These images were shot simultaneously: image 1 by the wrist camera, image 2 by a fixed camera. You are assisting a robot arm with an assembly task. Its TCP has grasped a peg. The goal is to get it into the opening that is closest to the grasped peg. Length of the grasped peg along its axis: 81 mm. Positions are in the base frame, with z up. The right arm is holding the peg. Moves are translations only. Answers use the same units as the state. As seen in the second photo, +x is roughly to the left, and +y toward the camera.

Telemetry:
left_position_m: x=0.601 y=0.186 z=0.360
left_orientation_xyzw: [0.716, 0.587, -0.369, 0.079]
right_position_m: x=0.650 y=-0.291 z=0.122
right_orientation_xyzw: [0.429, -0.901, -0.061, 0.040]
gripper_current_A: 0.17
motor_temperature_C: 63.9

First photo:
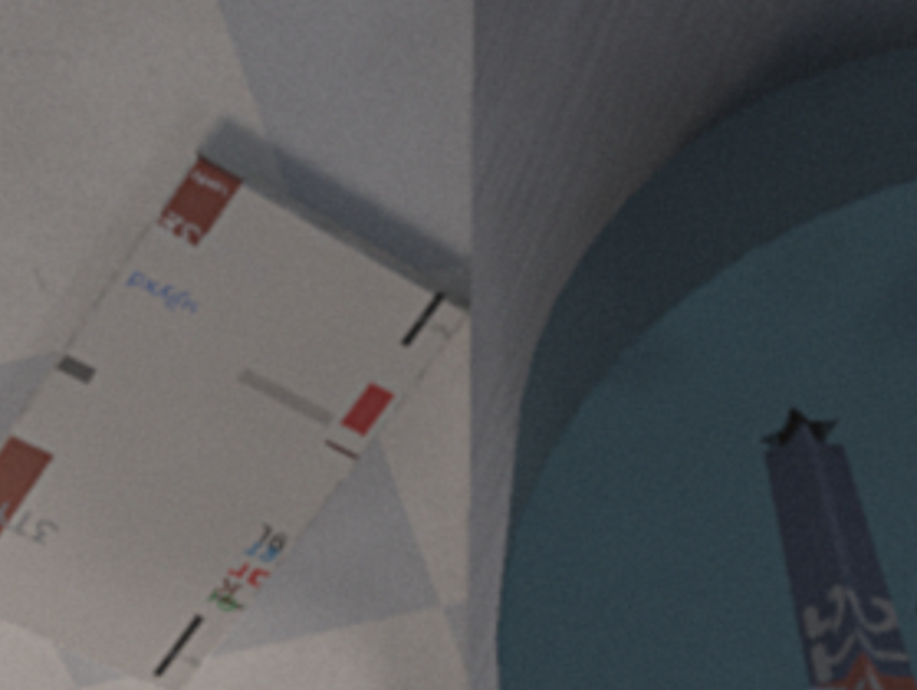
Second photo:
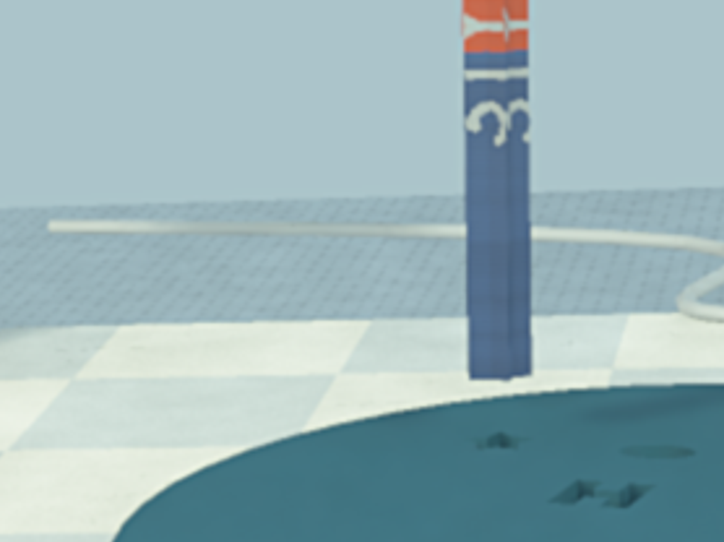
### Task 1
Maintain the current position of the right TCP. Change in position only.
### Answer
x=0.000 y=0.000 z=0.000
